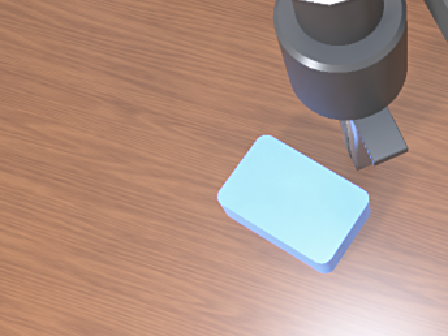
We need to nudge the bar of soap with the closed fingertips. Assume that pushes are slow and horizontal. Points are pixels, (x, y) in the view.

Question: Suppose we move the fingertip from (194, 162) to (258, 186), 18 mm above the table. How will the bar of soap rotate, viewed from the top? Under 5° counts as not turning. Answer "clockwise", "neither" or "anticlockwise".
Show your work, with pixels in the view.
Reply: In the view, it goes mostly right.
The center of mass is at (295, 203).
The push's line passes through the center of mass.
Pushing right, through the center of mass, slides it with almost no turn.
Answer: neither
